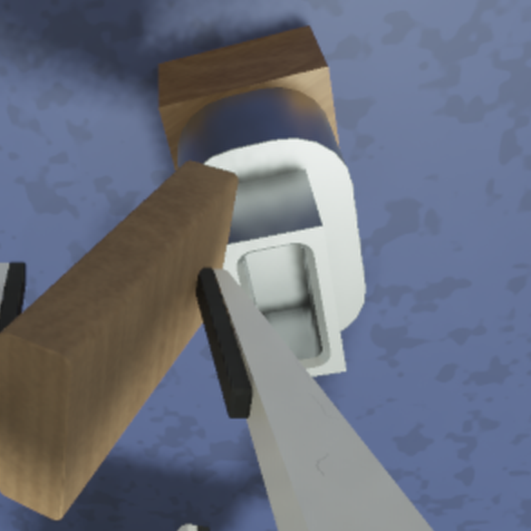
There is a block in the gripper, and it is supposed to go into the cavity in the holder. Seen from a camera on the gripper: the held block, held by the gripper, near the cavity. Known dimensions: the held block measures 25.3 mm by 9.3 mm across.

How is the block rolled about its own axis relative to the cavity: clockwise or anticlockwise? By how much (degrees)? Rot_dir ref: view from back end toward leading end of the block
19° clockwise

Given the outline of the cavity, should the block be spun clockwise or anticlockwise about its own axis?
Anticlockwise

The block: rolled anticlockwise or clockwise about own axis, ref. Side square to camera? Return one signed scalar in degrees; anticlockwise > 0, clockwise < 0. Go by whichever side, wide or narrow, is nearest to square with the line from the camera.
27

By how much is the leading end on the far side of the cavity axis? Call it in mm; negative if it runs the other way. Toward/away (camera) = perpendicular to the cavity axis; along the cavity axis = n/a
-20.8

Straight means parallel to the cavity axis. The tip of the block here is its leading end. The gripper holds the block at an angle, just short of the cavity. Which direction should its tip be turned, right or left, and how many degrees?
Left, 22 degrees

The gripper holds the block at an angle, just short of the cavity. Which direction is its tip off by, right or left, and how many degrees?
Right, 22 degrees

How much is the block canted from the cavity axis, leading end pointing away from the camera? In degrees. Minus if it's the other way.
11

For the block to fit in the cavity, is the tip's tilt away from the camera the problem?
Yes

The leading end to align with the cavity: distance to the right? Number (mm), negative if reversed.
12.1

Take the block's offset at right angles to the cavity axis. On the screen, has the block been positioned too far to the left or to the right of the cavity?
It has been positioned too far to the left.
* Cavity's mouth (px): (285, 312)
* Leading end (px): (201, 235)
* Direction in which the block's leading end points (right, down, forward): [0.48, -0.44, 0.76]
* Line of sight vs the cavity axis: 40°
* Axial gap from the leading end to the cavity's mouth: 2.8 mm
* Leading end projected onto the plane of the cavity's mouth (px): (200, 226)
